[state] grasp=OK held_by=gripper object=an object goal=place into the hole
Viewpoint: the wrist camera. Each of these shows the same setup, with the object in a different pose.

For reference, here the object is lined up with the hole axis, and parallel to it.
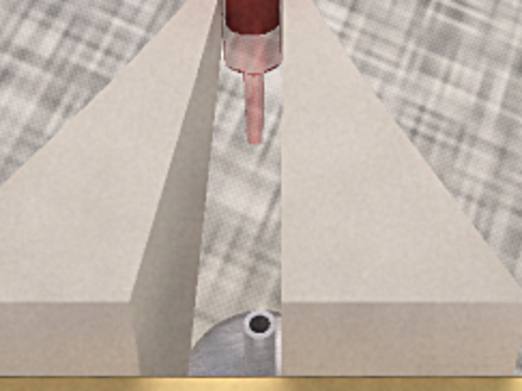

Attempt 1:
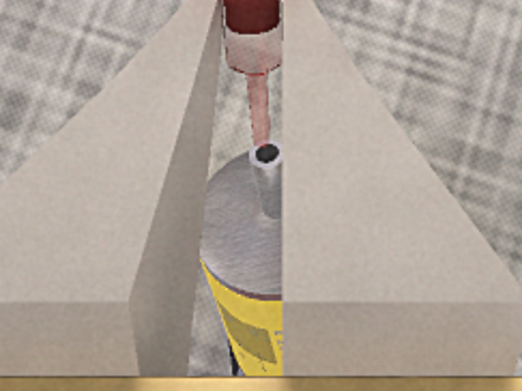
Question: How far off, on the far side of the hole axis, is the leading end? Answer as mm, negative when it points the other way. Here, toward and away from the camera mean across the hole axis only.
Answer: -4

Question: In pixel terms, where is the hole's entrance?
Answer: (267, 153)

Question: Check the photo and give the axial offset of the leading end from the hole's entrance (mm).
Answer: 9 mm

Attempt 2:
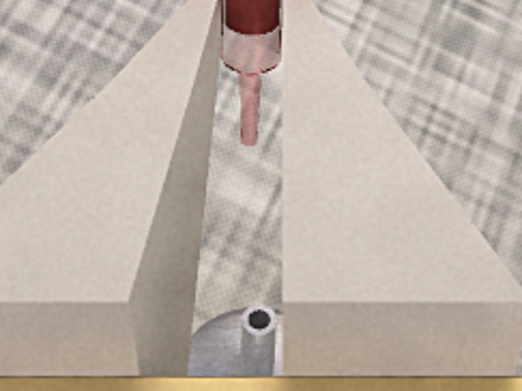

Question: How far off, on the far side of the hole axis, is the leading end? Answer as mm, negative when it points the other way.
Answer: 7

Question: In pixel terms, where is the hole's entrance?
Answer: (259, 319)

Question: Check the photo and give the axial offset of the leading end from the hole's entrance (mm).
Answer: 50 mm

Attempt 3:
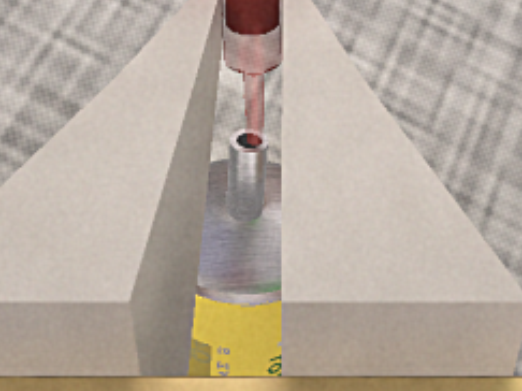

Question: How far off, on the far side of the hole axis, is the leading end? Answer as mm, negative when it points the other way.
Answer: 0

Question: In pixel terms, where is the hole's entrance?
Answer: (249, 140)

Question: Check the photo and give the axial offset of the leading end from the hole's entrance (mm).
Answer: 0 mm
